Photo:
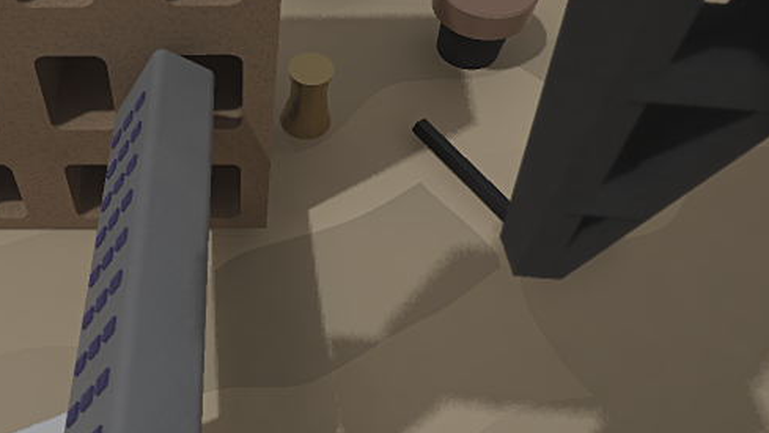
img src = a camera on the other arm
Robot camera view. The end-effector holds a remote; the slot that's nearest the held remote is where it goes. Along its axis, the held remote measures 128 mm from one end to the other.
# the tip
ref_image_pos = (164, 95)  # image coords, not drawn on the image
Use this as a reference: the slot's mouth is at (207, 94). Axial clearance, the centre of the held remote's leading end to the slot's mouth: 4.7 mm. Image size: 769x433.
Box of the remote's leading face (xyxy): [117, 48, 213, 137]
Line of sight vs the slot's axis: 48°

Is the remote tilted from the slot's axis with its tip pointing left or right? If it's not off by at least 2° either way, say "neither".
neither

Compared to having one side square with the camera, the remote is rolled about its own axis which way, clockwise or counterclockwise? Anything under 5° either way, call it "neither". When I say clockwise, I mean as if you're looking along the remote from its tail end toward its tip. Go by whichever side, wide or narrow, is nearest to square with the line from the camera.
Clockwise
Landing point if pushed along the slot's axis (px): (165, 83)
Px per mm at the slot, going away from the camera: 2.3

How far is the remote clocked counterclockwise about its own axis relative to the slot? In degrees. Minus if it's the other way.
-30

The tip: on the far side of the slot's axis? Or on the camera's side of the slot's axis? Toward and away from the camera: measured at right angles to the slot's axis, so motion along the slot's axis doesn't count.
Camera's side

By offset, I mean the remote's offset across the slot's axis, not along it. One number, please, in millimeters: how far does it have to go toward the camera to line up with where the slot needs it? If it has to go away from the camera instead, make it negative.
-3.9 mm
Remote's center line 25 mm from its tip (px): (158, 154)
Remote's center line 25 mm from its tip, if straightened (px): (159, 164)

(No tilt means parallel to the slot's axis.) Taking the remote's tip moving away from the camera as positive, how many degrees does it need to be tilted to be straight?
-9°

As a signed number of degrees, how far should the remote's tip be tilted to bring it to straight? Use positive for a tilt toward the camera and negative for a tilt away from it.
+9°
